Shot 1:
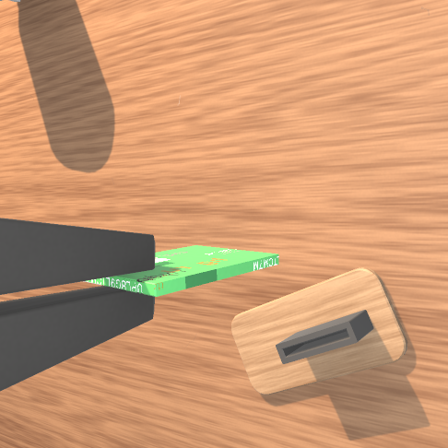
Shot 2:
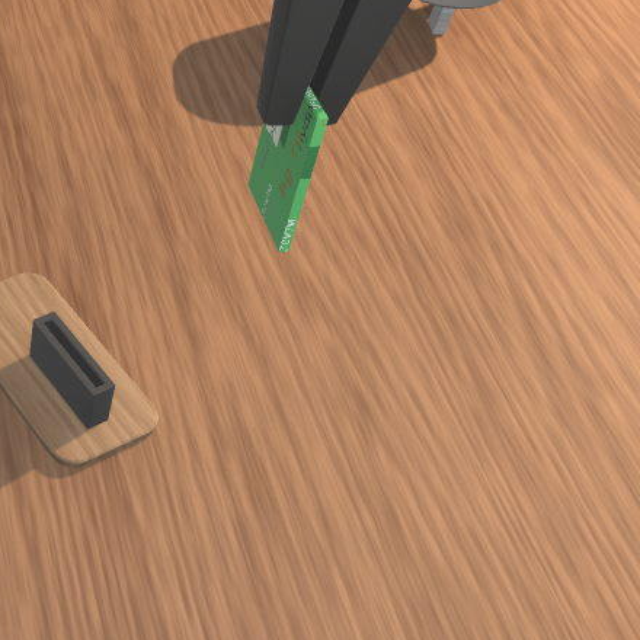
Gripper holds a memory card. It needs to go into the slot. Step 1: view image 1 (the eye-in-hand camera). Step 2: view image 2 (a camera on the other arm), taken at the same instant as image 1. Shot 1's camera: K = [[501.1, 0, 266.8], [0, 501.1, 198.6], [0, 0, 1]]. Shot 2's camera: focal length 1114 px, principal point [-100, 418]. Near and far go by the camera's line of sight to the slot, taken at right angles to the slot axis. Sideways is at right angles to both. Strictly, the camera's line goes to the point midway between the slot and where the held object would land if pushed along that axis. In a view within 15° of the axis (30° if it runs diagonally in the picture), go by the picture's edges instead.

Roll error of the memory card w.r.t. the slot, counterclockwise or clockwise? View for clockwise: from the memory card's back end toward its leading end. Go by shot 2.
Clockwise

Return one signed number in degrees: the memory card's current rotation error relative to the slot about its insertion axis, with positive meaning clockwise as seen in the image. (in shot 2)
24

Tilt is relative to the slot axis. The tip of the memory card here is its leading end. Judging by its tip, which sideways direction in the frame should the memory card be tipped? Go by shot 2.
Left

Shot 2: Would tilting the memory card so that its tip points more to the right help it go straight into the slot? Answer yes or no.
no

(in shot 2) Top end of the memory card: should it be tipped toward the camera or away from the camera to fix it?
toward

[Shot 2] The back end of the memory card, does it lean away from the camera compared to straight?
Yes
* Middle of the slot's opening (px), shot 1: [314, 343]
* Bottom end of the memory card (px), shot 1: [235, 253]
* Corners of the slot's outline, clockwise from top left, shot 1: [282, 349], [345, 329], [349, 337], [285, 357]
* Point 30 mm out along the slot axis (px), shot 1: [262, 379]
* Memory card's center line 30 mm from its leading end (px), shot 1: [118, 279]
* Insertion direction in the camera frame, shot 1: [0.53, -0.07, 0.84]
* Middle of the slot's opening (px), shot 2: [73, 352]
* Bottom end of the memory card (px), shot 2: [267, 217]
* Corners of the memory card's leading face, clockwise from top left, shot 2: [247, 185], [256, 185], [288, 252], [278, 252]
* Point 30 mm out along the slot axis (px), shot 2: [86, 267]
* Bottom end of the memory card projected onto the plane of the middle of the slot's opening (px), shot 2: [221, 361]
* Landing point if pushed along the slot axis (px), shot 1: [329, 228]

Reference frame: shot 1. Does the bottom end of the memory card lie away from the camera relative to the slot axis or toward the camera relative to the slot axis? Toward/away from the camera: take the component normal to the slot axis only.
Toward
